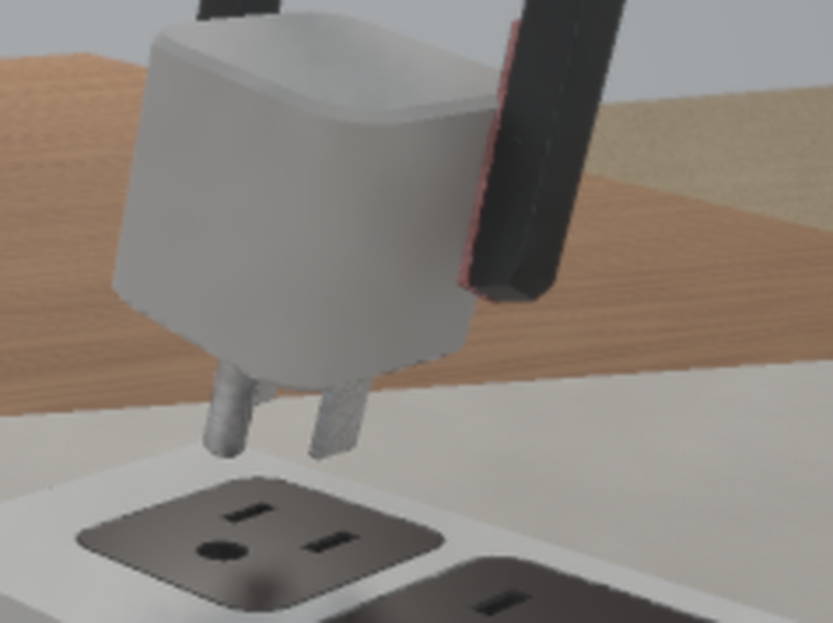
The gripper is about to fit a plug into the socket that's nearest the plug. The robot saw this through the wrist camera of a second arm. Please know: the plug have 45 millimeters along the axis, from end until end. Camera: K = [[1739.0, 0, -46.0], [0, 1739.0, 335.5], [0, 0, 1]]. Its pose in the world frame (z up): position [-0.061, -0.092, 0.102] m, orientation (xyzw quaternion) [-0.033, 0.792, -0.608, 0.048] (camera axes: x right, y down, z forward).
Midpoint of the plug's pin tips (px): [259, 438]
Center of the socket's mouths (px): [258, 537]
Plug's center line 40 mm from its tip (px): [331, 101]
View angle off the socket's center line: 68.5°
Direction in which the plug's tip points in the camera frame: [-0.11, 0.90, 0.42]
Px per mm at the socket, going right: 8.8
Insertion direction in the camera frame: [0.04, 0.97, 0.26]
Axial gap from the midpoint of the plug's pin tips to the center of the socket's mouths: 12.0 mm
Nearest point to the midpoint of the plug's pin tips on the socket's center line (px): [259, 438]
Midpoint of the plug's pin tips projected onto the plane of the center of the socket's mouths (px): [258, 538]
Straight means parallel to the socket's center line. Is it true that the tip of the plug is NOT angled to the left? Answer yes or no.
no
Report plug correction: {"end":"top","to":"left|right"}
{"end":"top","to":"left"}
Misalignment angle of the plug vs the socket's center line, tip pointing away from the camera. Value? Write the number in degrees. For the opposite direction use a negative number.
8.9
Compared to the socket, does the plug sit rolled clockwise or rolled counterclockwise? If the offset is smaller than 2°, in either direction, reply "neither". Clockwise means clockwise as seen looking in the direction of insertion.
neither
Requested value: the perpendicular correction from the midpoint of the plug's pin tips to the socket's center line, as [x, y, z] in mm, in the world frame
[0.0, -0.1, 0.0]
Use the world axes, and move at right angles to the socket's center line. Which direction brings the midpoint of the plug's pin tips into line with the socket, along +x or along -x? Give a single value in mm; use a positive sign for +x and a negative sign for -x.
0.0
